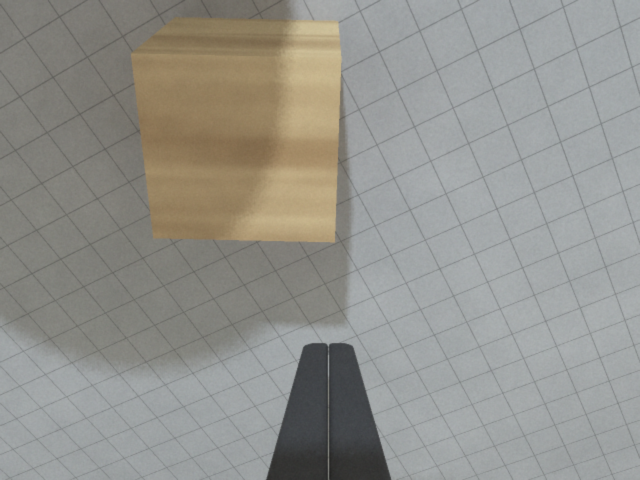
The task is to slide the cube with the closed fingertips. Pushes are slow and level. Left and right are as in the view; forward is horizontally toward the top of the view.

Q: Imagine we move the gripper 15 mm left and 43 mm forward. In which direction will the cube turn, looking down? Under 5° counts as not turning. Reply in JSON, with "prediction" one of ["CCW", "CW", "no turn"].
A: {"prediction": "no turn"}

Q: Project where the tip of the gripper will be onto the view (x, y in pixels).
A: [256, 179]

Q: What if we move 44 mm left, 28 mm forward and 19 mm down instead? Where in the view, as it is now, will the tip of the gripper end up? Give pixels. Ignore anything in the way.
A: [145, 204]

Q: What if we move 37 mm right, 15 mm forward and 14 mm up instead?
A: [515, 337]

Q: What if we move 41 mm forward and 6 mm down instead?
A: [329, 178]

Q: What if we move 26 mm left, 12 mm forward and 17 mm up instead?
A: [200, 355]
